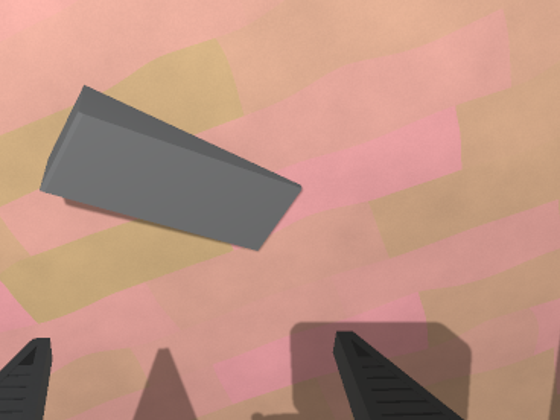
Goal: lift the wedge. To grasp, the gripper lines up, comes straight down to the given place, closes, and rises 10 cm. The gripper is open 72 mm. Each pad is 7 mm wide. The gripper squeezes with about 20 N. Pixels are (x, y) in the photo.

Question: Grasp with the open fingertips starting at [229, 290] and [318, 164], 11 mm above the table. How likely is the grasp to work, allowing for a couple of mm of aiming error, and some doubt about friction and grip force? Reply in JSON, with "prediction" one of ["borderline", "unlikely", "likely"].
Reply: {"prediction": "unlikely"}
